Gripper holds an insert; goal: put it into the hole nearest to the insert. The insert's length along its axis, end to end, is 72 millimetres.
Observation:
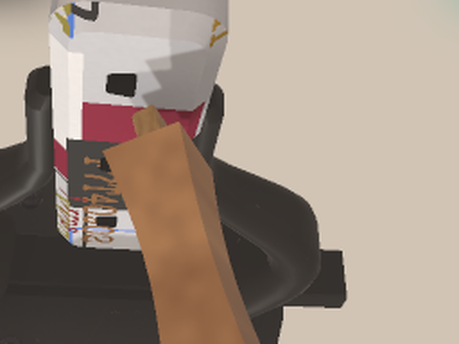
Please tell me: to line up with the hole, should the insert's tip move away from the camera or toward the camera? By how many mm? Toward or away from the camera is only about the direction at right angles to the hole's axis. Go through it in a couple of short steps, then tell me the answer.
Tip at [148, 118], hole at [121, 84]
Gap along the axis ≈ 1.6 mm
Pushed straight in, it lands at [148, 105]
Its miss has a component of 19.1 px away from the camera
Scale that way ≈ 4.19 px/mm
Offset = 19.1 / 4.19 = 4.6 mm
Final answer: toward, 4.6 mm
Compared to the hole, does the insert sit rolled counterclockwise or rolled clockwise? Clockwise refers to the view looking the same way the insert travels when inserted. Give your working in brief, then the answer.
Across its tip, its midline runs from [136, 122] to [160, 113]
Matched to the hole, that would run from [135, 120] to [160, 116]
So it's rolled about 23° counterclockwise
Final answer: counterclockwise
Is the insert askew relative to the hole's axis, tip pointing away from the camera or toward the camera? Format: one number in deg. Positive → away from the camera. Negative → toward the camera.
6
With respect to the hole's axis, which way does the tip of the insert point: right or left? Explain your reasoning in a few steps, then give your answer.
Tip at [148, 118]
20 mm back along its center line: [194, 278]
If it were straight, that would be at [138, 289]
The difference has a component of 54.0 px right
At about 9.67 px/mm, that's 54.0 / 9.67 = 5.6 mm
Its back end leans asin(5.6 / 20) = 16° that way, so its tip points left
Final answer: left
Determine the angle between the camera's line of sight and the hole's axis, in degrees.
61°
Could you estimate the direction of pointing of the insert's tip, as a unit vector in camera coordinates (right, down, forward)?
[-0.30, -0.83, 0.46]
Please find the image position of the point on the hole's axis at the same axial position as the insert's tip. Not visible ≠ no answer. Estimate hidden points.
[120, 97]
